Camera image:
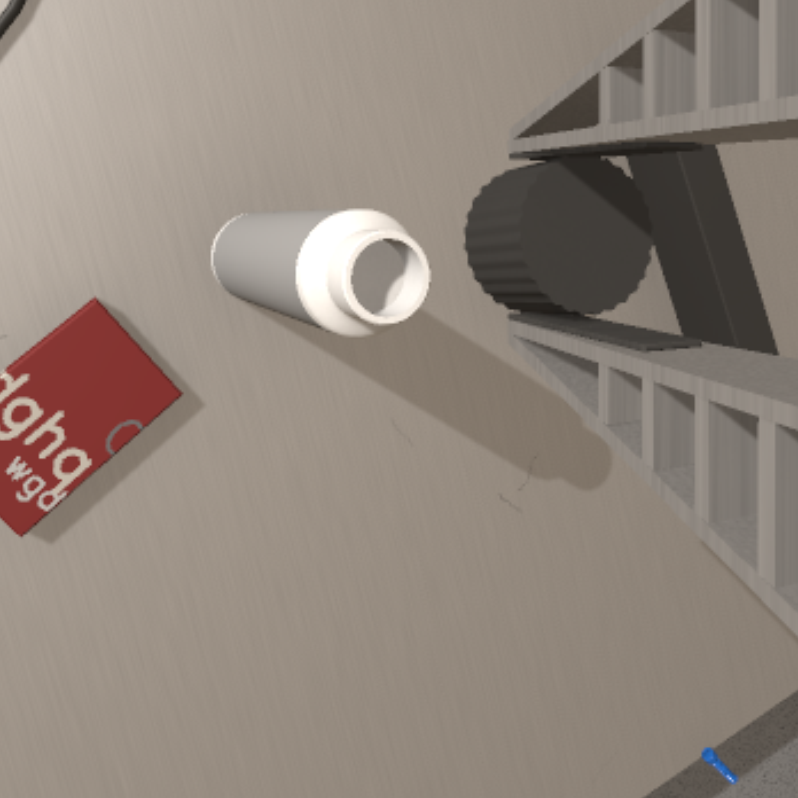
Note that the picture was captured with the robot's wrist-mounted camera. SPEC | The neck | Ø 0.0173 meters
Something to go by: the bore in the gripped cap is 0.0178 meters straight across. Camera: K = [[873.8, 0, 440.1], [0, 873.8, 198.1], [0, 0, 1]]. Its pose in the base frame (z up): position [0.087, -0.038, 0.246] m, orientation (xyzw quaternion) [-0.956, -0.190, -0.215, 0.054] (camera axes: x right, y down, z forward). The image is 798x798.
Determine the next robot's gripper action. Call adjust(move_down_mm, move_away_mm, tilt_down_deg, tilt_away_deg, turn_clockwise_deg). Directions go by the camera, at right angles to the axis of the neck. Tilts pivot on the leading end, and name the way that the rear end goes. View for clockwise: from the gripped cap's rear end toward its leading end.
adjust(8.6, -11.4, 4, 0, 0)

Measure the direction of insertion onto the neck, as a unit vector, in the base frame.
[0.00, 0.00, -1.00]

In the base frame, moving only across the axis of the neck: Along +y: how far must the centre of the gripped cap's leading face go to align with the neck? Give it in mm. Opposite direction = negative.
-11

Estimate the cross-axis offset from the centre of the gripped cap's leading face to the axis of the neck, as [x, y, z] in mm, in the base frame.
[-8.6, -11.4, 0.0]

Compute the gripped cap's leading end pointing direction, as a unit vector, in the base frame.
[0.03, -0.07, -1.00]

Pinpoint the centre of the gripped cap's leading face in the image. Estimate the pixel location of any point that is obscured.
[528, 239]

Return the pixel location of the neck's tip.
[388, 277]

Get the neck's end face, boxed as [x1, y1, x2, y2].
[342, 230, 431, 325]

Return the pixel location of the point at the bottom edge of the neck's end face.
[383, 325]

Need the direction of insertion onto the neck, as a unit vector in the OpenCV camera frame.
[-0.43, 0.02, 0.90]

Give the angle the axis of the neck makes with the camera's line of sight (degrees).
22.5

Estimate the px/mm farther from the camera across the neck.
5.1

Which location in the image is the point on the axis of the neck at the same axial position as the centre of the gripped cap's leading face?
[458, 289]

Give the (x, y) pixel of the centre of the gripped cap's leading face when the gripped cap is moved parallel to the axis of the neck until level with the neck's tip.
[449, 236]
